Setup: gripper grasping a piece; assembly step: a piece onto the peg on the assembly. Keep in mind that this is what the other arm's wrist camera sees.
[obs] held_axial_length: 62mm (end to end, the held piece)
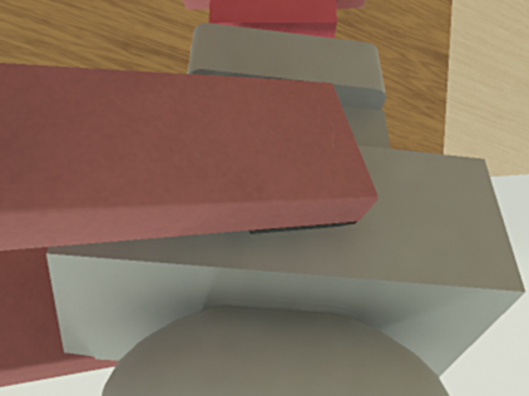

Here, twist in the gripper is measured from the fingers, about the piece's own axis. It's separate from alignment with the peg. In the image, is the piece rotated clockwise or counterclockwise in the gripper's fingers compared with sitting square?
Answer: counterclockwise
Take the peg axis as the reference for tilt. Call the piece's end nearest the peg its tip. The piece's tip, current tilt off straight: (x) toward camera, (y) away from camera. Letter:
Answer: y
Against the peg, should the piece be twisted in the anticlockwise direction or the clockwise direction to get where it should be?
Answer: anticlockwise
